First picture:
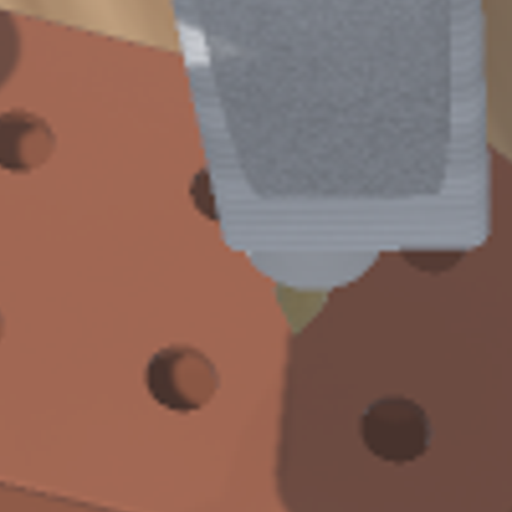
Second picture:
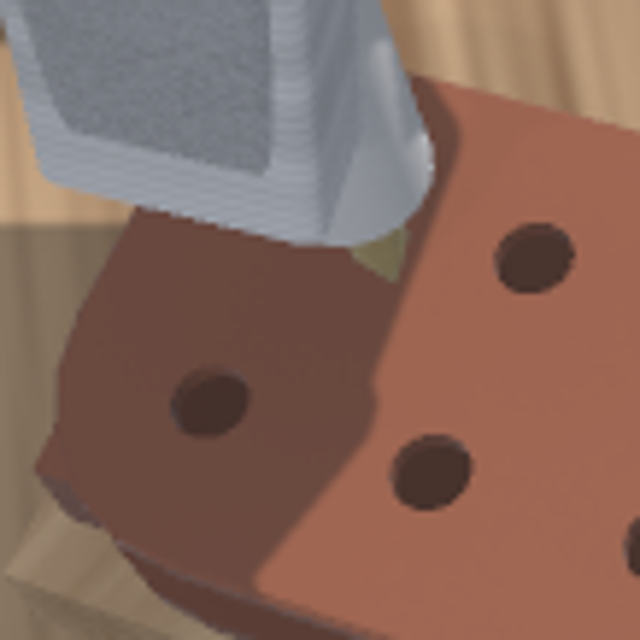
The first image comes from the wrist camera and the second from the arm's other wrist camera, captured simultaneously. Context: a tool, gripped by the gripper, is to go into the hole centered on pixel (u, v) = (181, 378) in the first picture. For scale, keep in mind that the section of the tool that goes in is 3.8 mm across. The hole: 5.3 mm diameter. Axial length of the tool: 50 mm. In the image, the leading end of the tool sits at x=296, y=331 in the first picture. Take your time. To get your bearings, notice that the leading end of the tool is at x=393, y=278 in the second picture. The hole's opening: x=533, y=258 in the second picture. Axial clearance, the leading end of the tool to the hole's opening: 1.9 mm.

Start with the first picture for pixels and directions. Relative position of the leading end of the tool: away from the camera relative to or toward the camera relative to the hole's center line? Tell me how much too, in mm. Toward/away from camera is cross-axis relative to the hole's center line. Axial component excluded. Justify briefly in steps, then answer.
The first picture: tip at x=296, y=331, hole at x=181, y=378
The second picture: tip at x=393, y=278, hole at x=533, y=258
Let g be the gap along the axis, d the offset away from the first picture's camera, and s the offset to the right in the first picture
s ≈ 6.9 mm
In the first picture it looks 5.4 mm out along the axis: 0.44 g + 0.9 d - 0.04 s = 5.4
In the second picture it looks 2.2 mm out along the axis: 0.54 g - 0.57 d + 0.61 s = 2.2
Solving: g = 1.9 mm, d = 5.4 mm
So: 5.4 mm away
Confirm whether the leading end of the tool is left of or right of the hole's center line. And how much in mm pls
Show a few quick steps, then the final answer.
Tip at x=296, y=331, hole at x=181, y=378
Gap along the axis ≈ 1.9 mm
Pushed straight in, it lands at x=292, y=342
Its miss has a component of 95.3 px right
Scale that way ≈ 13.84 px/mm
Offset = 95.3 / 13.84 = 6.9 mm
So: 6.9 mm right
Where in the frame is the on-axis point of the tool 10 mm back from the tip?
x=306, y=260
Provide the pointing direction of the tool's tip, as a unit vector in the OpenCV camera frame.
[-0.13, 0.57, 0.81]
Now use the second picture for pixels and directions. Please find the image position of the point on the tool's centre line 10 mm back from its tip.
x=363, y=205
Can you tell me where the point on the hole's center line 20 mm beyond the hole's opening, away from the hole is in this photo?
x=462, y=84
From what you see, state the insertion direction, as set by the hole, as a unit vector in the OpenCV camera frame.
[0.25, 0.57, 0.78]
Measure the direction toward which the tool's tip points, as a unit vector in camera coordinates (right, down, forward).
[0.18, 0.51, 0.84]
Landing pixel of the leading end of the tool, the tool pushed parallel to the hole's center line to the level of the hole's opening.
x=401, y=293
